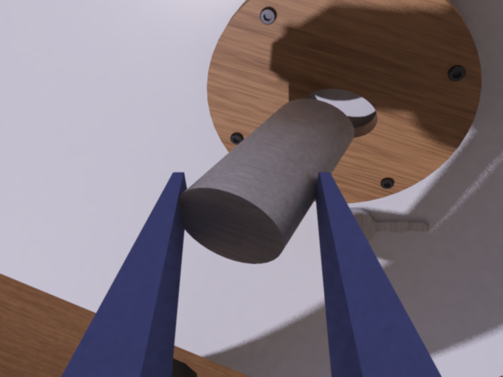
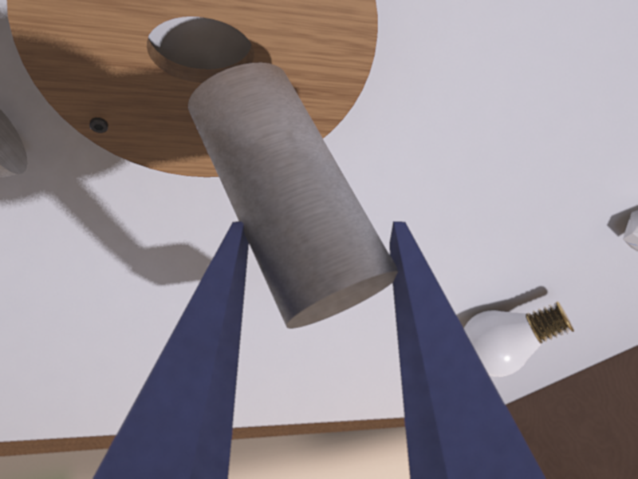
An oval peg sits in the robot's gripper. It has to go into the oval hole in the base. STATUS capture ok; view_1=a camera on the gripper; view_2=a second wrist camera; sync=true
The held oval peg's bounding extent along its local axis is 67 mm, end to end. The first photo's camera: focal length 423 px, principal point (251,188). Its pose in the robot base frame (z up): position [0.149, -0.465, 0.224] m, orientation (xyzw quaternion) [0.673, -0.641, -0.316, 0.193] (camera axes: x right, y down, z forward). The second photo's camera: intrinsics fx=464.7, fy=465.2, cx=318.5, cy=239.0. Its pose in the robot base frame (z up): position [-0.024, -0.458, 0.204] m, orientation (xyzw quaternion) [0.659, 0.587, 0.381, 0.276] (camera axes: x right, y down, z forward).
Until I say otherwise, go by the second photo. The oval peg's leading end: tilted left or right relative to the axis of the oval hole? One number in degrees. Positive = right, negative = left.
-16
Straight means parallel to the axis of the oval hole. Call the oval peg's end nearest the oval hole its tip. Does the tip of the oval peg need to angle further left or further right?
Further right
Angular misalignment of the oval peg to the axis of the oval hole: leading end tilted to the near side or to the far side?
Near side
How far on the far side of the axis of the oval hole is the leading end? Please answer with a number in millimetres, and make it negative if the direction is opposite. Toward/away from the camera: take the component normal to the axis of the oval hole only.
3.1
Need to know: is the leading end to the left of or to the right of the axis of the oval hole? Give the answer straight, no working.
Right
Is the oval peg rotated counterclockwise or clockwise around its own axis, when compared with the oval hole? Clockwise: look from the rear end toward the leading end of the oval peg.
Counterclockwise
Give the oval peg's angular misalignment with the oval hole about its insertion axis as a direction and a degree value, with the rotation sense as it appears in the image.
anticlockwise 12 deg
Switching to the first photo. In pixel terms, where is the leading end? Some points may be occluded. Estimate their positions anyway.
(314,126)
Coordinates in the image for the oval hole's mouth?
(338,114)
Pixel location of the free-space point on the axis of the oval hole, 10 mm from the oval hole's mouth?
(338,128)
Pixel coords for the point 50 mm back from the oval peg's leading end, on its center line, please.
(256,192)
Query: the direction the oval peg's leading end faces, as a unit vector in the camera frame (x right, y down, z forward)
[0.43, -0.47, 0.77]
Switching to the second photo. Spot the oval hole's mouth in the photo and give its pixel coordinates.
(202,52)
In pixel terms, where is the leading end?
(238,93)
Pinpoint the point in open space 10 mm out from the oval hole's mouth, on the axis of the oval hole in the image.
(203,72)
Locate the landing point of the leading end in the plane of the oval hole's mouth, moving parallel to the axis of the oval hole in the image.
(234,60)
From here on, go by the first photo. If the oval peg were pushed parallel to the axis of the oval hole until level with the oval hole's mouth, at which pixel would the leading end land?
(316,103)
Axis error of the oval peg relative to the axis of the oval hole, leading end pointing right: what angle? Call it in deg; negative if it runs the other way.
15
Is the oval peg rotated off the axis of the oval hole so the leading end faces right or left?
Right
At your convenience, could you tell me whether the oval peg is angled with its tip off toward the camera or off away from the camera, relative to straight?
Away
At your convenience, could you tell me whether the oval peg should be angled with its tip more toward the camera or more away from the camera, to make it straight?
Toward
